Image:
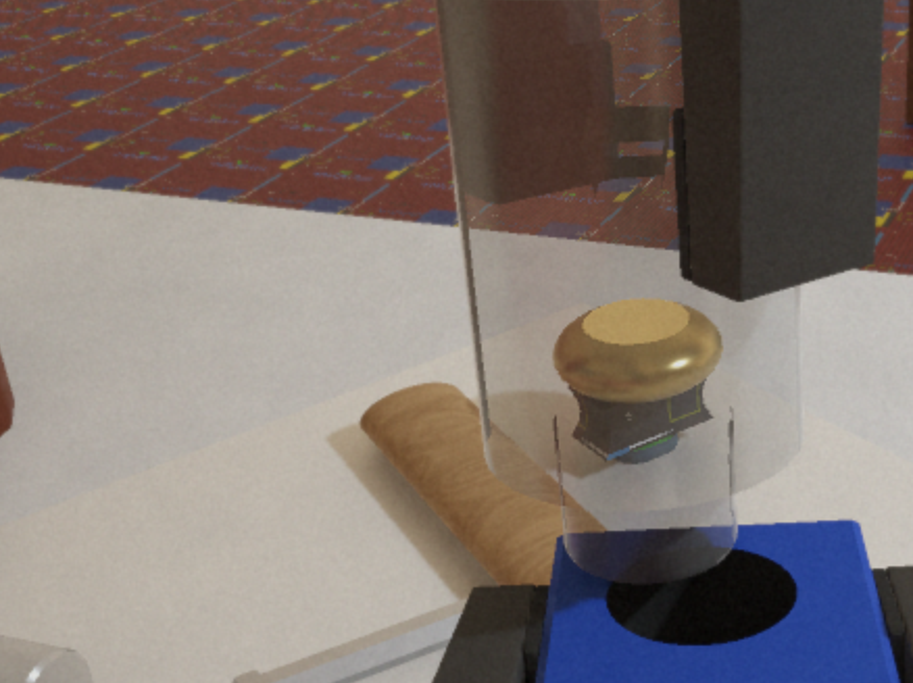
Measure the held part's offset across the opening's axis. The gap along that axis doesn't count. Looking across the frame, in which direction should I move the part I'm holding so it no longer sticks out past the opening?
To the right.
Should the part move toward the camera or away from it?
toward
